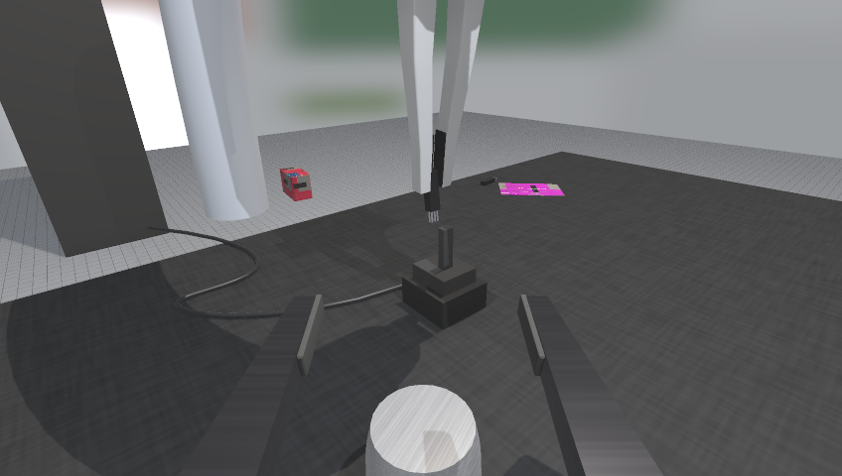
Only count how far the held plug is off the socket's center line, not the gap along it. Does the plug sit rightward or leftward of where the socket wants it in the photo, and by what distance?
Leftward, 8.5 mm
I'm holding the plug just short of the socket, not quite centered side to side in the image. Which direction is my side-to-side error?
Leftward.
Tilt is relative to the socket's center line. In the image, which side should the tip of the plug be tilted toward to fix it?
Left
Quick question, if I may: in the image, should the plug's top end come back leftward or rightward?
It should come back 5° rightward.
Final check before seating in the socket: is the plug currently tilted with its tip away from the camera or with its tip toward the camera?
It is tilted with its tip 9° toward the camera.
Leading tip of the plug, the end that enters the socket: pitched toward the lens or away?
Toward the lens
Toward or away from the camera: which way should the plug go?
Away from the camera
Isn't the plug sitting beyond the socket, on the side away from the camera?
No
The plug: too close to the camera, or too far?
Too close
